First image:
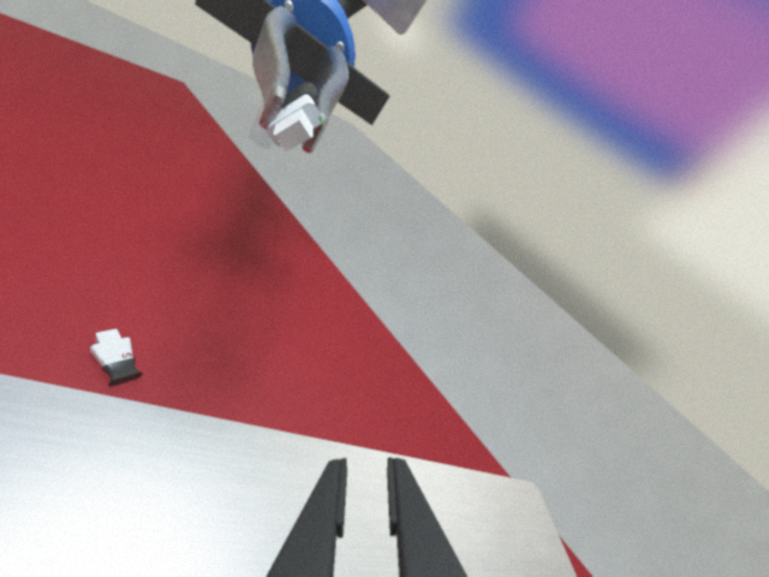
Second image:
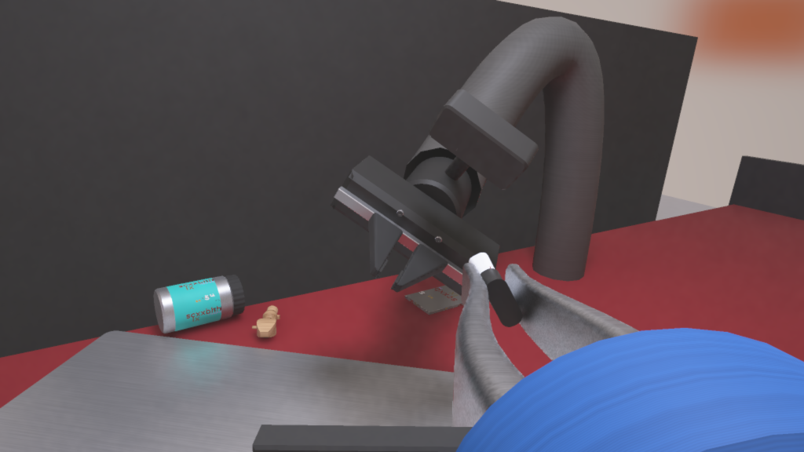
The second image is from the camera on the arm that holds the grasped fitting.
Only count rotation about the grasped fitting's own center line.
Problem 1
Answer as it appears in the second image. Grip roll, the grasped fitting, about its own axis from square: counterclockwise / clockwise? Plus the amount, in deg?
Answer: counterclockwise, 29 deg
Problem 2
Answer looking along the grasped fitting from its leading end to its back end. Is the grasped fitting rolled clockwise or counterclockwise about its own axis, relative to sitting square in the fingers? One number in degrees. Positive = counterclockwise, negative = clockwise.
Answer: -29
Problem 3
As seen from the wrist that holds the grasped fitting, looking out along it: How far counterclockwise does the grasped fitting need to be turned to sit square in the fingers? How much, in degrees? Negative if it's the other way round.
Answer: -29
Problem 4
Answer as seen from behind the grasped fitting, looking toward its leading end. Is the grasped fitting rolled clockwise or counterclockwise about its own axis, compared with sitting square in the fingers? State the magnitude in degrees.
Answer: counterclockwise, 29 deg
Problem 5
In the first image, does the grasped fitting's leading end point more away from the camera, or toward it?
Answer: toward
